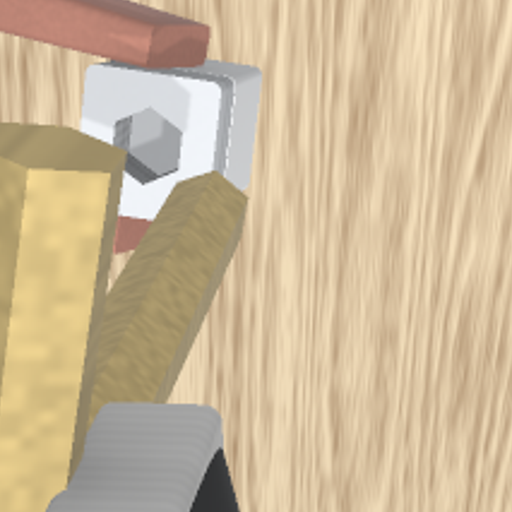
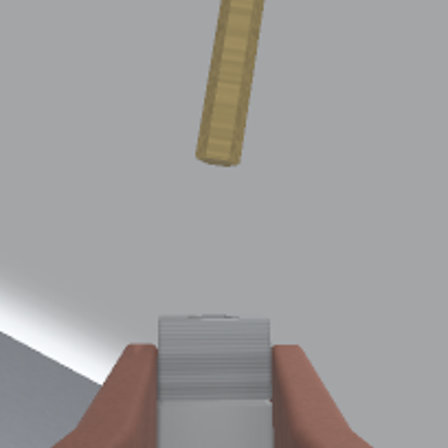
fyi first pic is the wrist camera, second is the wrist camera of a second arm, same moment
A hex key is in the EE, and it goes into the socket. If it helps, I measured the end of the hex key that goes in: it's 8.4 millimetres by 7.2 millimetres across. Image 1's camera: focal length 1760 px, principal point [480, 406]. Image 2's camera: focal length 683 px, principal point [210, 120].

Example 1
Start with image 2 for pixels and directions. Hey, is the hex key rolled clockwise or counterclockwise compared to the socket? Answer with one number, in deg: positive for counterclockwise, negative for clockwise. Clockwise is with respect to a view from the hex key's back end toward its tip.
-4

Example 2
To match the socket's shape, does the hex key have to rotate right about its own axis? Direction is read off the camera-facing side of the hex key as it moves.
Yes

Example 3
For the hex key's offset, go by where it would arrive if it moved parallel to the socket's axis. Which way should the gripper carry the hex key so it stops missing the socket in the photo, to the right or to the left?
It should carry it to the left.

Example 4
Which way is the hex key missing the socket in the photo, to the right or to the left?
It's missing it to the right.

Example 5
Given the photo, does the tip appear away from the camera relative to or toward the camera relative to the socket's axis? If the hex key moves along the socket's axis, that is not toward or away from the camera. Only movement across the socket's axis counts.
Away

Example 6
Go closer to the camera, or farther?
Closer.

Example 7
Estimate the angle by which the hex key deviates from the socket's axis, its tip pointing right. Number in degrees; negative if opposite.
-9

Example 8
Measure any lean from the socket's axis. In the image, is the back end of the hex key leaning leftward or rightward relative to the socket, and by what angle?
Rightward, 9°

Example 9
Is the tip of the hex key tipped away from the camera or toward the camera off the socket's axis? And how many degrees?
Toward, 2°

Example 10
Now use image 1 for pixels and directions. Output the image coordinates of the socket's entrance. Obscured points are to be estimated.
[146, 146]

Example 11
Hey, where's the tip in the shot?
[210, 208]

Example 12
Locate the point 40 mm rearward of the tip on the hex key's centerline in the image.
[132, 354]

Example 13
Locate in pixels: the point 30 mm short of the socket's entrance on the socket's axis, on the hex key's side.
[89, 174]

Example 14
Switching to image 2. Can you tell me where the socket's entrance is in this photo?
[211, 317]

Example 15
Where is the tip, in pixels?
[217, 162]

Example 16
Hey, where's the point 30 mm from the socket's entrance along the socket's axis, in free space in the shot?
[209, 131]

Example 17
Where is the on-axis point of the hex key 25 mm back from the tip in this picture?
[237, 35]

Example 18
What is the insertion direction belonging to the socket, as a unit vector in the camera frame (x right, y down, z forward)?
[0.01, 0.98, -0.22]

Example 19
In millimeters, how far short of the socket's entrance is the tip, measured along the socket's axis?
26.6 mm

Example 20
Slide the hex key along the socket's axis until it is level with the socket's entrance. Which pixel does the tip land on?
[218, 312]

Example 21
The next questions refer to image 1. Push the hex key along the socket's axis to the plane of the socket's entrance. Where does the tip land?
[245, 179]
